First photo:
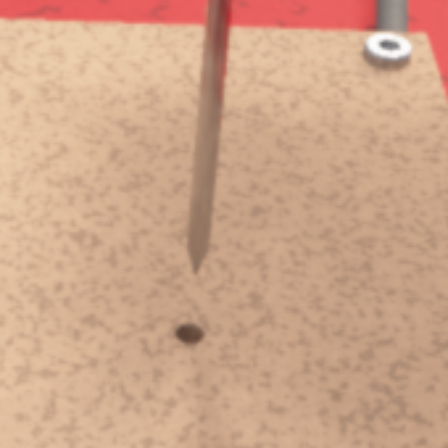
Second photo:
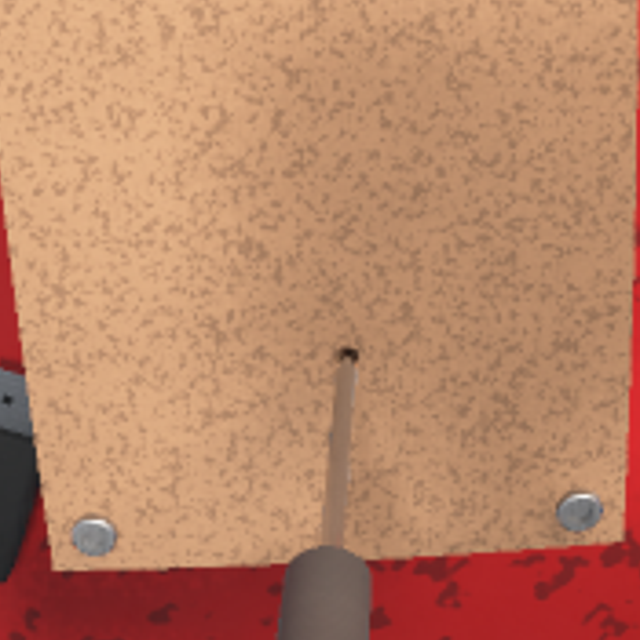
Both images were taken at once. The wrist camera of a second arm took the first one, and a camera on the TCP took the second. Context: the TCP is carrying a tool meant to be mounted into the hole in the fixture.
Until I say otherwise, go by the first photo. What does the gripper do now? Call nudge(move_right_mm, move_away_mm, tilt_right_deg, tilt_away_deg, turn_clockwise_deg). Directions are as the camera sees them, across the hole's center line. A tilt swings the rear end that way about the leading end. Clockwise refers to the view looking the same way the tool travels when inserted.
nudge(0.5, -2.8, 4, 1, 0)
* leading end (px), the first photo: (195, 273)
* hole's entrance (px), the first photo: (189, 333)
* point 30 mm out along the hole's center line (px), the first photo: (241, 63)
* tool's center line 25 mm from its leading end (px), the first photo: (216, 43)
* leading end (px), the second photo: (347, 357)
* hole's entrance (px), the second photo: (346, 358)
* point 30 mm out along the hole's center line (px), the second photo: (357, 507)
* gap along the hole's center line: 0.0051 m
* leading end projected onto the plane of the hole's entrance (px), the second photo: (345, 335)
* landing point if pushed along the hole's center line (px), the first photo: (187, 313)
